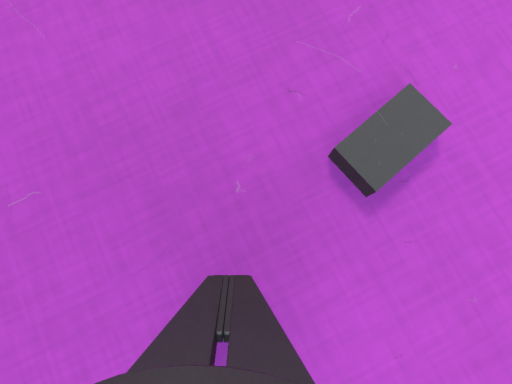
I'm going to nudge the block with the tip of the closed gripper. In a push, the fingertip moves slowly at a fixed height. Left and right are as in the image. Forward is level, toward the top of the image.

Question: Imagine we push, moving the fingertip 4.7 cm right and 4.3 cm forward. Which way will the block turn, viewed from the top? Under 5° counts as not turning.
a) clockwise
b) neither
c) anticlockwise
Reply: b

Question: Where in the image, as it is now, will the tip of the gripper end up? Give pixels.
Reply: (351, 164)

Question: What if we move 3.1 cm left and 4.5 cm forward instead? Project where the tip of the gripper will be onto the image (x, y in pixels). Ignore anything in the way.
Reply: (153, 160)

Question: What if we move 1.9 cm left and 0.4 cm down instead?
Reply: (180, 277)

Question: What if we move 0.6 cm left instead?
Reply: (214, 278)

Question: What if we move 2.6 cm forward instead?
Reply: (230, 207)

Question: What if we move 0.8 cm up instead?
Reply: (227, 280)
